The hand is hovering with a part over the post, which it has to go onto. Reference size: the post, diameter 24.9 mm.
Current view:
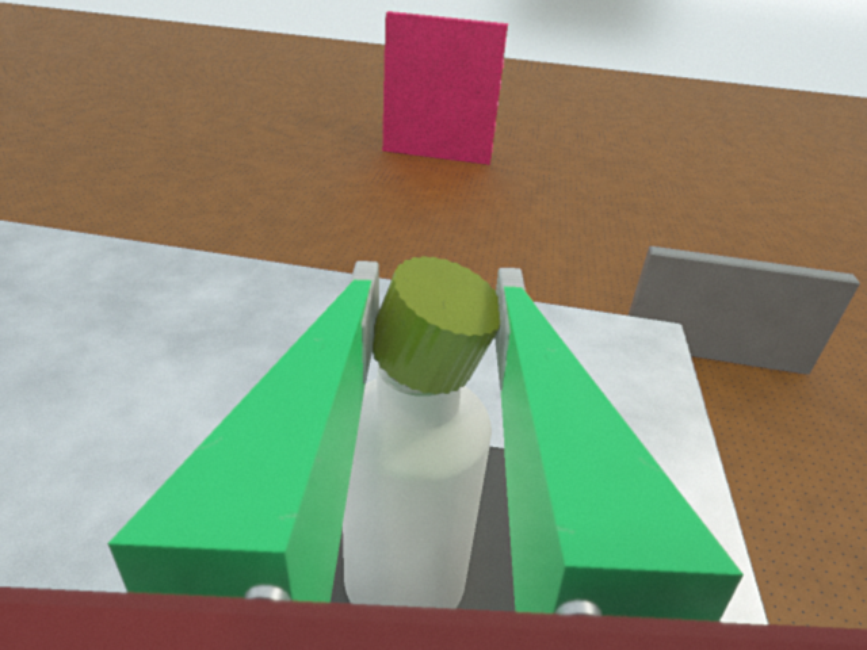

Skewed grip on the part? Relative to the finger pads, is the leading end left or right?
Left
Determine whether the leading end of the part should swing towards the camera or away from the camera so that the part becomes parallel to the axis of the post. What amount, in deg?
3° towards
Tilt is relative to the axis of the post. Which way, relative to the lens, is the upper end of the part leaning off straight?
Toward the lens
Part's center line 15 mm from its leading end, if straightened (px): [425, 305]
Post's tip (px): [420, 365]
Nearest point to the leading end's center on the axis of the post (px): [423, 331]
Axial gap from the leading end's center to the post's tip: 12.2 mm
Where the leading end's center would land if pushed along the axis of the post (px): [419, 387]
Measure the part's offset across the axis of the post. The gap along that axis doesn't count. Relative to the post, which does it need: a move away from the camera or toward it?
away
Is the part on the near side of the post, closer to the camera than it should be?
Yes
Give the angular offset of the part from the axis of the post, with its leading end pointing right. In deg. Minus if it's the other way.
-17
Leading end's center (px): [421, 352]
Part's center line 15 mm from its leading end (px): [442, 310]
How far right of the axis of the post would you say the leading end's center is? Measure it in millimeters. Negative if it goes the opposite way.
0.0
